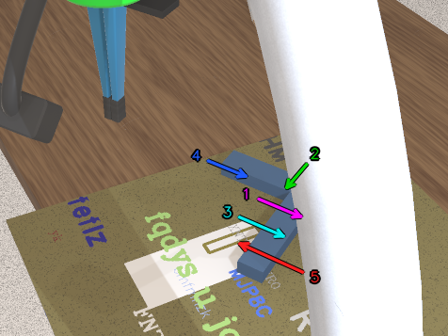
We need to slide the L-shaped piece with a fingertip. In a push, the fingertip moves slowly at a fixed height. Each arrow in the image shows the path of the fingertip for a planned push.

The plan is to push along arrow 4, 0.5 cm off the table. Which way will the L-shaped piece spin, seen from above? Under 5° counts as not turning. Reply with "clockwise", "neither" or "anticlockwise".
clockwise
